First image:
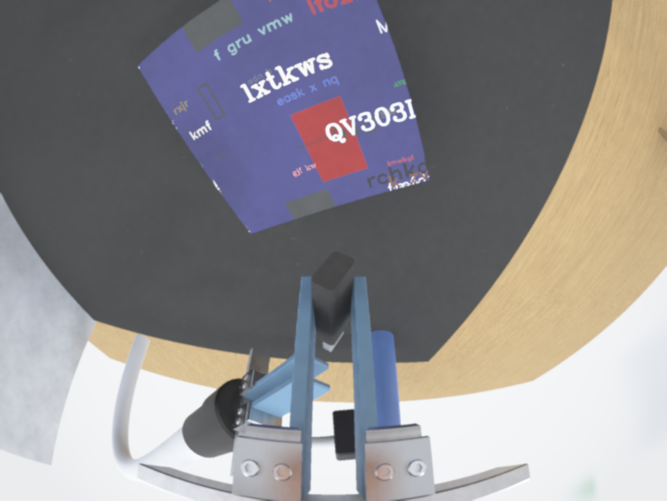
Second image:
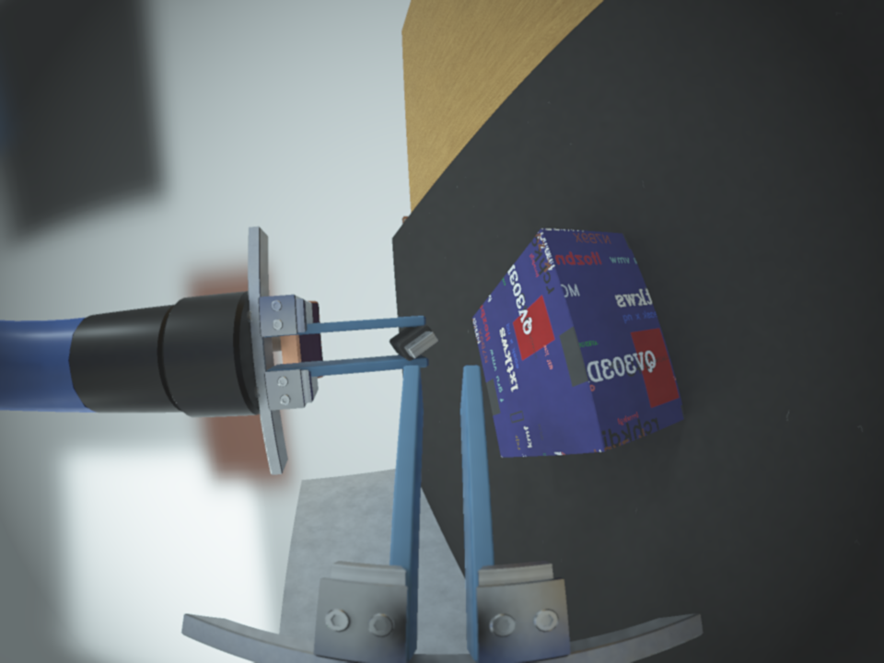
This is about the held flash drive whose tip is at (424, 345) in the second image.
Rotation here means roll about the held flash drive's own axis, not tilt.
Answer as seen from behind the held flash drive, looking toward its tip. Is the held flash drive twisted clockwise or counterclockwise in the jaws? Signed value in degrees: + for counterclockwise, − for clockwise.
-31

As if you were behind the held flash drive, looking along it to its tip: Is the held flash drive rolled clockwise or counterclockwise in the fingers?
clockwise

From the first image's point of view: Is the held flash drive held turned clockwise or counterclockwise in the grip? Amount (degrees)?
clockwise, 31°
